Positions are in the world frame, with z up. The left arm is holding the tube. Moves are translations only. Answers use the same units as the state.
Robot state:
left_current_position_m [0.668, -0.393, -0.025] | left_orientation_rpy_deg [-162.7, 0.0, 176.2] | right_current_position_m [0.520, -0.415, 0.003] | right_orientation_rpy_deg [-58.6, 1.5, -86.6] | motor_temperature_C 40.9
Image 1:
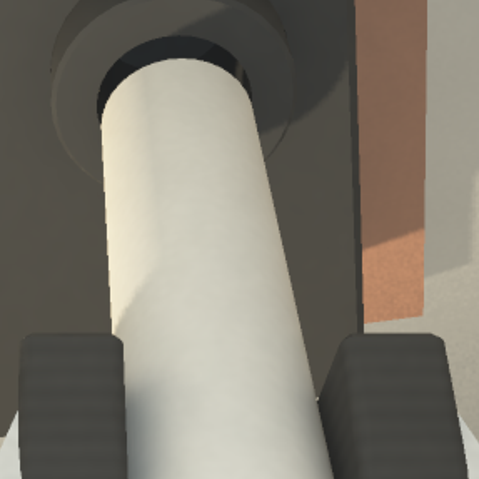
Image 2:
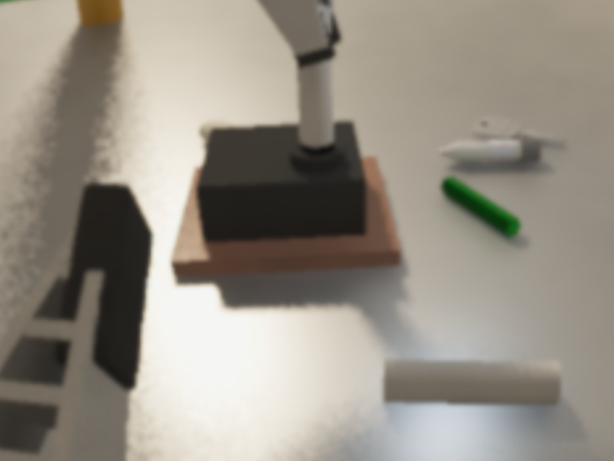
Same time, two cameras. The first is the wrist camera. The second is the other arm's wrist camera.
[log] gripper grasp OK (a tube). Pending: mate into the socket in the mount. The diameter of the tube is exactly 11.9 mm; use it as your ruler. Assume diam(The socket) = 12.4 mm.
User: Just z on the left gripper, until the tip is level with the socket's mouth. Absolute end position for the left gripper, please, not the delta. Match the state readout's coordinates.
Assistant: [0.668, -0.393, -0.028]
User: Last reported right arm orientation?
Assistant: [-58.6, 1.5, -86.6]
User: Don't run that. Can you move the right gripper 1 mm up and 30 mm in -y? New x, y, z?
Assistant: [0.520, -0.445, 0.004]
